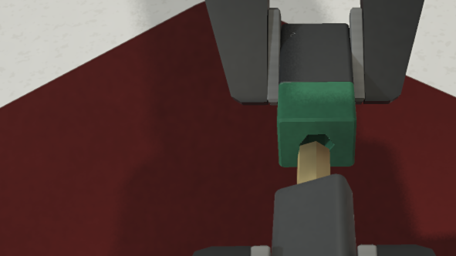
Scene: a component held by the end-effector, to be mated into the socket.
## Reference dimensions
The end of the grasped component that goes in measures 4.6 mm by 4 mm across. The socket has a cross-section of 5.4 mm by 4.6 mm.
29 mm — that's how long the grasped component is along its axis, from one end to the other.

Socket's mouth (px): (316, 144)
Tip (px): (313, 153)
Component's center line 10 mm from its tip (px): (313, 210)
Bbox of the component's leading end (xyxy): [297, 141, 329, 164]
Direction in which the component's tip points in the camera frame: [-0.02, -0.55, 0.83]
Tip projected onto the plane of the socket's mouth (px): (312, 90)
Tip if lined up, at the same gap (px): (317, 207)
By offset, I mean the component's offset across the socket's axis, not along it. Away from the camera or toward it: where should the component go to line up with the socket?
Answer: Away from it
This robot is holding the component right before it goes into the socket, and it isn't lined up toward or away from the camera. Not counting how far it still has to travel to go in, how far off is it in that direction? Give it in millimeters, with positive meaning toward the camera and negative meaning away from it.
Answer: +12.2 mm
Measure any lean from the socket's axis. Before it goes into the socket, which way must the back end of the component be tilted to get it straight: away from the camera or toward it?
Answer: The back end must be tilted 6° away from the camera.
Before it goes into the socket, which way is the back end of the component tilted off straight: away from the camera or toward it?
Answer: The back end is tilted 6° toward the camera.
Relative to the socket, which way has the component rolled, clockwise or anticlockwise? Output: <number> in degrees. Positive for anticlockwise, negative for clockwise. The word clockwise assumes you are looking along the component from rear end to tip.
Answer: 21
